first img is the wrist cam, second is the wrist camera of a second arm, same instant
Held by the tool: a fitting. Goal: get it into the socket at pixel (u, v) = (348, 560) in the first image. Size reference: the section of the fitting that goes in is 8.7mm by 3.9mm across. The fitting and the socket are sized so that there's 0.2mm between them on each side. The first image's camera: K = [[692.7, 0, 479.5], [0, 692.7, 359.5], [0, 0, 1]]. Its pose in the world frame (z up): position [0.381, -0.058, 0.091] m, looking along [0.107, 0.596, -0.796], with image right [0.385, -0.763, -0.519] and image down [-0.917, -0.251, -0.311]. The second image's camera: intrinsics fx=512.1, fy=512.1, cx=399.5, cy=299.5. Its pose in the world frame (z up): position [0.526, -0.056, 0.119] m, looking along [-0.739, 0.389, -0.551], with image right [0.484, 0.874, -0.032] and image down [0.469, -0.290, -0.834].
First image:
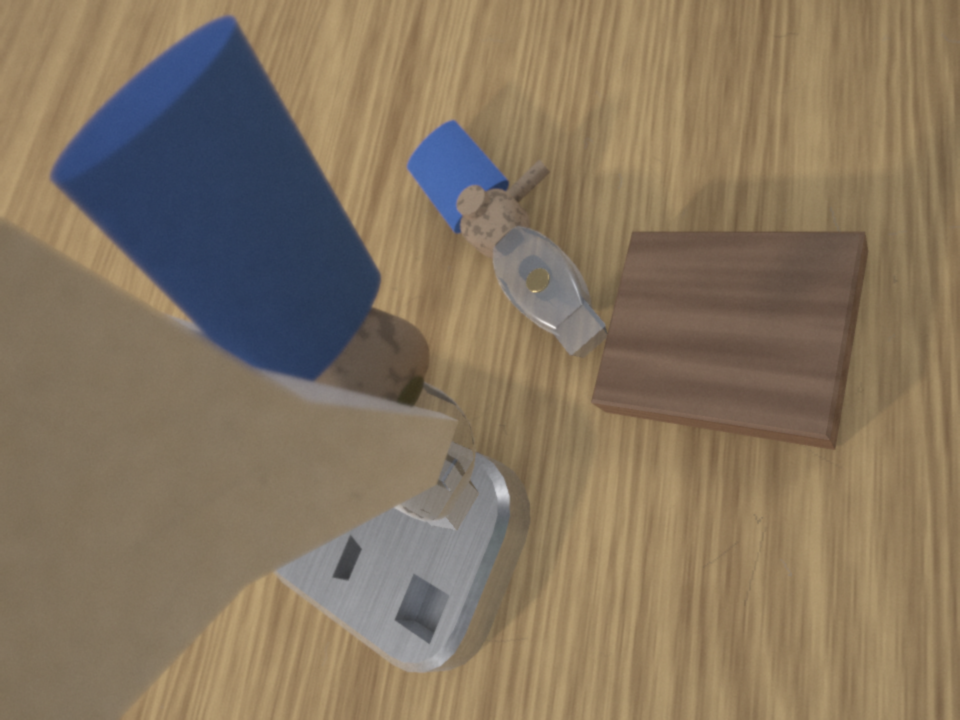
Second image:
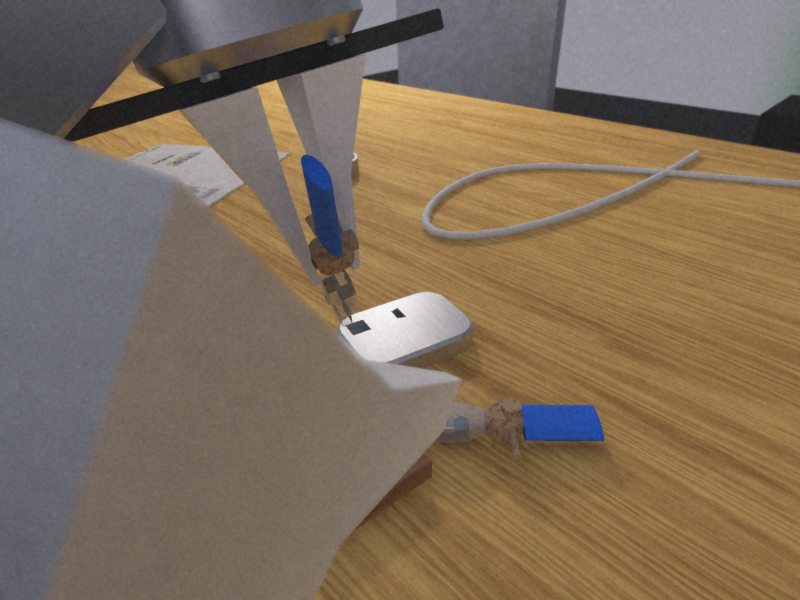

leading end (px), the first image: (457, 506)
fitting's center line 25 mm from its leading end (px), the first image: (400, 430)
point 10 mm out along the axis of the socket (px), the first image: (313, 556)
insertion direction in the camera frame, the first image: [0.52, 0.31, 0.80]
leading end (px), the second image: (343, 319)
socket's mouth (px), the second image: (398, 313)
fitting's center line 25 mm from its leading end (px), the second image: (336, 279)
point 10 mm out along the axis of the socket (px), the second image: (397, 295)
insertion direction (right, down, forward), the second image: [0.03, 0.83, 0.55]
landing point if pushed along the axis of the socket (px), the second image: (349, 365)
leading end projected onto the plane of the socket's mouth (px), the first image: (530, 525)

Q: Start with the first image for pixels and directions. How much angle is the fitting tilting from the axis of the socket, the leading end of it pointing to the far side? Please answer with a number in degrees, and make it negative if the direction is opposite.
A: +14.0

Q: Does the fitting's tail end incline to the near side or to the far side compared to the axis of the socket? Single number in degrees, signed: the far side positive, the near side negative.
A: -14.0

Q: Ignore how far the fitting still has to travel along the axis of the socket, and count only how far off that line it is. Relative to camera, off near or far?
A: Near

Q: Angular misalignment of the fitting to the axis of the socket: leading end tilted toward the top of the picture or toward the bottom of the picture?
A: down

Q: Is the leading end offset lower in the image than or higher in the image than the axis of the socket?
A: higher

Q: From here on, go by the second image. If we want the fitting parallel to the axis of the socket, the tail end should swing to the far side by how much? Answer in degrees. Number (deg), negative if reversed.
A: +20.3
